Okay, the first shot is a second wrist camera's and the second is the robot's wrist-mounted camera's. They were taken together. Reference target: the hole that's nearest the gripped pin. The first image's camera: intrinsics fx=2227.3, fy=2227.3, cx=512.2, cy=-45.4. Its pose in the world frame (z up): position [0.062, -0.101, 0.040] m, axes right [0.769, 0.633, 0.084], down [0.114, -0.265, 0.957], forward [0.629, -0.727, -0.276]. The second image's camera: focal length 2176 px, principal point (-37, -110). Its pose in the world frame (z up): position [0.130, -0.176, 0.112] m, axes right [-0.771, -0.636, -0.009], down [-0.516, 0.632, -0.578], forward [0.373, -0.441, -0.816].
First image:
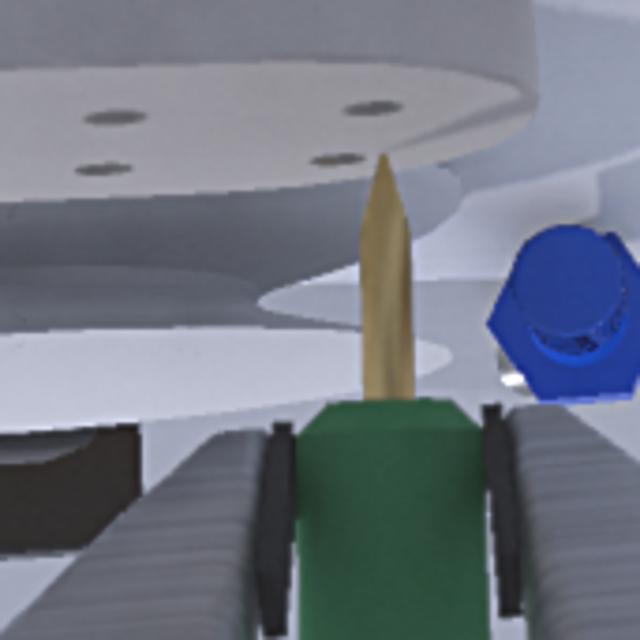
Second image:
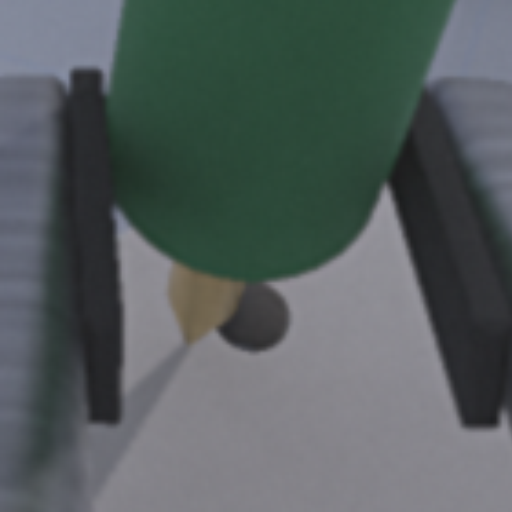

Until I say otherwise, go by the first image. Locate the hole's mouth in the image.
(337, 160)
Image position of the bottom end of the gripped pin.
(383, 154)
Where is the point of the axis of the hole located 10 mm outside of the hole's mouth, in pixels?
(346, 310)
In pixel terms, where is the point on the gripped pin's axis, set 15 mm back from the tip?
(388, 385)
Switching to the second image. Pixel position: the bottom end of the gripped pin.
(189, 341)
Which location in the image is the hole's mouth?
(251, 315)
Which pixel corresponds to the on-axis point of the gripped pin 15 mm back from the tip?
(231, 189)
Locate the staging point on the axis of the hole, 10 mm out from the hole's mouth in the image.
(272, 224)
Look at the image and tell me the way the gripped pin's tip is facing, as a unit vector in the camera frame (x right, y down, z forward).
[-0.04, 0.61, 0.79]
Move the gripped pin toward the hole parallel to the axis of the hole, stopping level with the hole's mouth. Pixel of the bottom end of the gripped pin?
(189, 342)
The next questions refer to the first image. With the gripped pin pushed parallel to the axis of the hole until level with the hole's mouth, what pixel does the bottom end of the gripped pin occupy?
(383, 152)
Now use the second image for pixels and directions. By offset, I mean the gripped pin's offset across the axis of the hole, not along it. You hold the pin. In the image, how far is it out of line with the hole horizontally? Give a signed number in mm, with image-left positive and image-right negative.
+2.7 mm
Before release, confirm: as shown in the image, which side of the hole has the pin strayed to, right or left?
Left
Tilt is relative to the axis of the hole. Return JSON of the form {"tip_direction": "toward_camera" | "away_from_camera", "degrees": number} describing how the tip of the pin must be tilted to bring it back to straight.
{"tip_direction": "away_from_camera", "degrees": 3}
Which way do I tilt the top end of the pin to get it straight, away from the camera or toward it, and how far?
Toward the camera, 3 degrees
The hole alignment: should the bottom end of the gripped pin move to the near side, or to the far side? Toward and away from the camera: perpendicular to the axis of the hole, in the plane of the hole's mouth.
Far side
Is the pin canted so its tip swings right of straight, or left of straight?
Left
